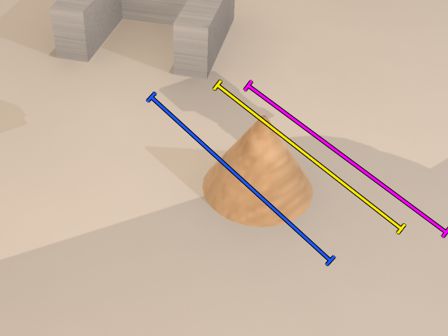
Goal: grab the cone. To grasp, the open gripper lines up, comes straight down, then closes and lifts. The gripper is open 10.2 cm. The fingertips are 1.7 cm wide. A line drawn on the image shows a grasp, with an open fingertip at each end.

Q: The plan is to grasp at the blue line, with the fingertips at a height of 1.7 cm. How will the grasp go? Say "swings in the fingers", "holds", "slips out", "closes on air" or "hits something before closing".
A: slips out
